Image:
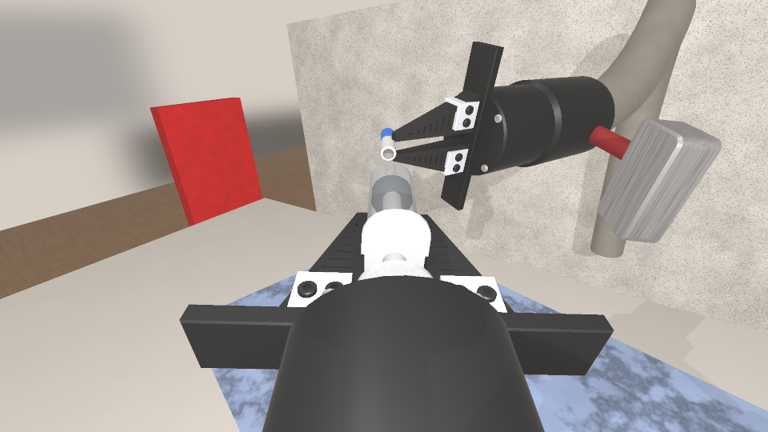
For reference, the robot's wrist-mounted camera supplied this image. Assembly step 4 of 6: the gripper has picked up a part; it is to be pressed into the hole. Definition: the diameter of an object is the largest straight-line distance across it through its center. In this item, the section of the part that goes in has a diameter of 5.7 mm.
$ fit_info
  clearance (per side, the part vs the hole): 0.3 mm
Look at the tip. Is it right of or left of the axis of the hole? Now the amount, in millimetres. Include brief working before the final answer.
Tip at [390, 165], hole at [388, 154]
Gap along the axis ≈ 11.6 mm
Pushed straight in, it lands at [390, 156]
Its miss has a component of 1.6 px right
Scale that way ≈ 1.75 px/mm
Offset = 1.6 / 1.75 = 0.9 mm
=> Right, 0.9 mm

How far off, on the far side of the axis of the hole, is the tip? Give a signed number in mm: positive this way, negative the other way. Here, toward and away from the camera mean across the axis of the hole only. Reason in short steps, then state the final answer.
Tip at [390, 165], hole at [388, 154]
Gap along the axis ≈ 11.6 mm
Pushed straight in, it lands at [390, 156]
Its miss has a component of 2.3 px away from the camera
Scale that way ≈ 1.63 px/mm
Offset = 2.3 / 1.63 = 1.4 mm
=> 1.4

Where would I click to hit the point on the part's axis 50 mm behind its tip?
[392, 216]

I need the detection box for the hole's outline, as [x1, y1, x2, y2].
[382, 148, 394, 159]

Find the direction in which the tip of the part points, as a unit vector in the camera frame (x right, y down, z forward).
[0.00, -0.56, 0.83]
